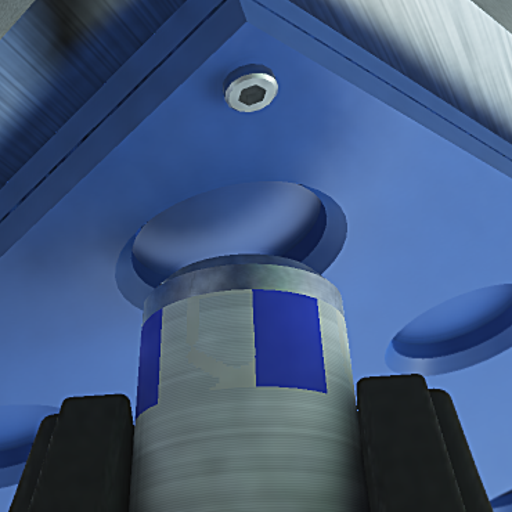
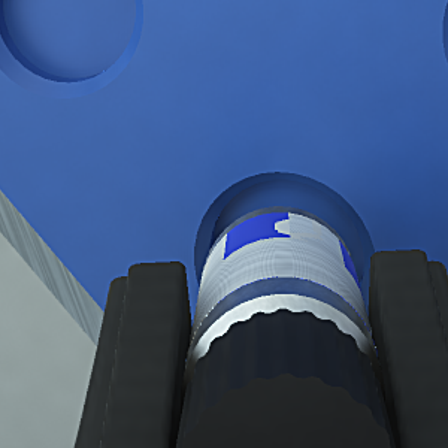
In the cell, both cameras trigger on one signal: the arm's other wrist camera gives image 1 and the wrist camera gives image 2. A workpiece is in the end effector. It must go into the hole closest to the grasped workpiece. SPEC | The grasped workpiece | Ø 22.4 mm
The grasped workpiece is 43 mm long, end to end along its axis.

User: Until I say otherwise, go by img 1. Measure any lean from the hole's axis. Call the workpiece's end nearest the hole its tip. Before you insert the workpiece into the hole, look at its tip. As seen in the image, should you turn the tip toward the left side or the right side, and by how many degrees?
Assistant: The left side, 11 degrees
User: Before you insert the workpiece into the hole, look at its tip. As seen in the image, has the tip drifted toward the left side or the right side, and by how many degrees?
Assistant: The right side, 11 degrees
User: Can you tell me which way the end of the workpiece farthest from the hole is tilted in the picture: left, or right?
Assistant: Left
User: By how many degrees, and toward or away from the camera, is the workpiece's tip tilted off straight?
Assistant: 5 degrees, toward the camera.
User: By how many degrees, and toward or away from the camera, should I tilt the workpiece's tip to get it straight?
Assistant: 5 degrees, away from the camera.
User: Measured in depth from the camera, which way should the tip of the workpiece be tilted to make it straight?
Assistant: Away from the camera
